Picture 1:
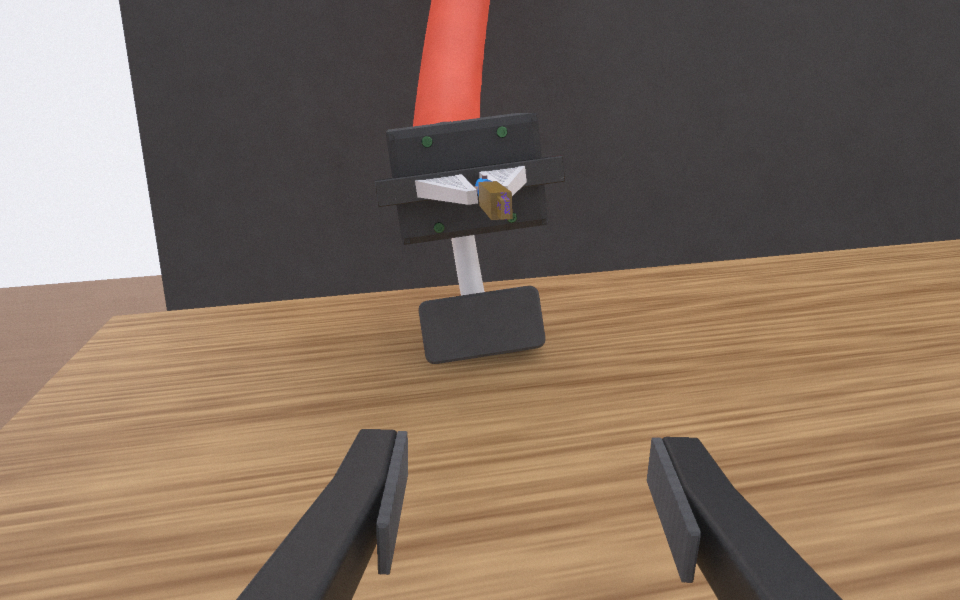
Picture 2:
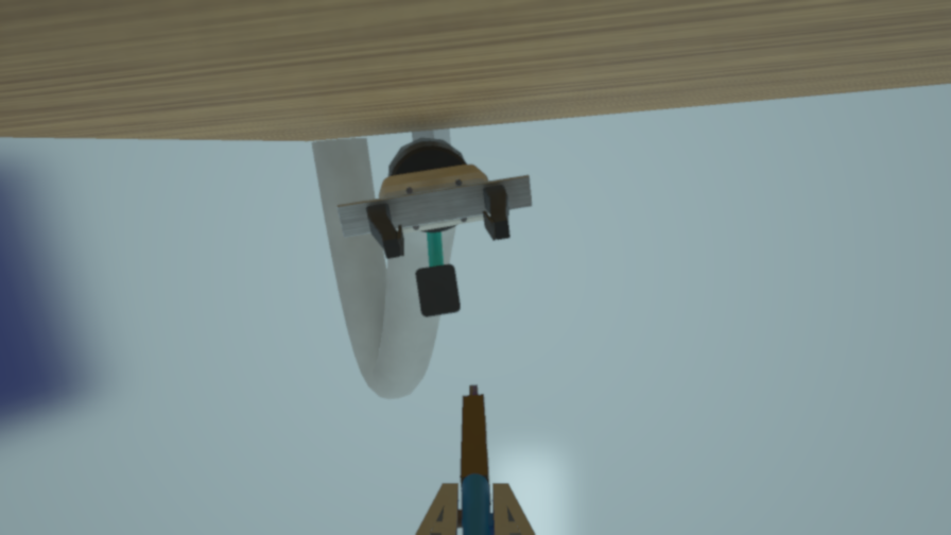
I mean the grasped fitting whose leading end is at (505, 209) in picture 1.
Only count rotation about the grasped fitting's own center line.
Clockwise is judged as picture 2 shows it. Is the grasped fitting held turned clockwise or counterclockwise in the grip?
Counterclockwise
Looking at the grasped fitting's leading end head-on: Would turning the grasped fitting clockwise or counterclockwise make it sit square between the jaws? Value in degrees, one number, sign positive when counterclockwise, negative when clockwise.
5
